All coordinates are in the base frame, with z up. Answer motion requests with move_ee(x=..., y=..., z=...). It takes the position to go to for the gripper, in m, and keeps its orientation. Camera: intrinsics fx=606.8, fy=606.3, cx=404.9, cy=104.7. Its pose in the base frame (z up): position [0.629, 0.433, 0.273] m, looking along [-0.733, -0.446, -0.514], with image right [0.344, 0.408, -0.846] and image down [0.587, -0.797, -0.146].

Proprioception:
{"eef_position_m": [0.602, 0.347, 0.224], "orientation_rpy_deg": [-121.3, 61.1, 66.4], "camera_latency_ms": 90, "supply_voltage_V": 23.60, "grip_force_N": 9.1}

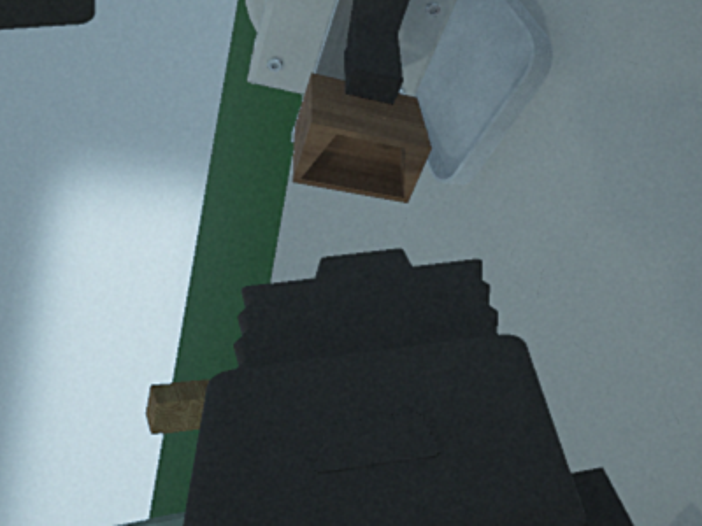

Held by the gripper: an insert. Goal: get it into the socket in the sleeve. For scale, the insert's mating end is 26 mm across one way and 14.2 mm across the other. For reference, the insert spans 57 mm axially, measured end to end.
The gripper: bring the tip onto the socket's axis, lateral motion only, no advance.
move_ee(x=0.602, y=0.354, z=0.225)
